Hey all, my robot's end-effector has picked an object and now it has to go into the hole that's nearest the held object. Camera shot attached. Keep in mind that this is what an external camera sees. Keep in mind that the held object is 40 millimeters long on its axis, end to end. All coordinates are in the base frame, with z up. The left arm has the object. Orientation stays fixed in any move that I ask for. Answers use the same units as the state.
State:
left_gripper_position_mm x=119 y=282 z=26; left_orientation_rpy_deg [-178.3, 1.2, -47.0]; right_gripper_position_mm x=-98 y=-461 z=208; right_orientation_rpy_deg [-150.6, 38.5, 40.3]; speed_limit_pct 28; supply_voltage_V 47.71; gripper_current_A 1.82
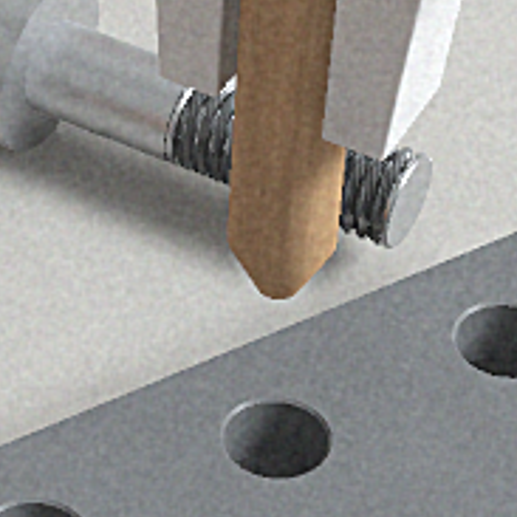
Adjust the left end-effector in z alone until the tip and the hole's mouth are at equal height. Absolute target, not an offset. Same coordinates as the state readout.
x=119 y=282 z=6
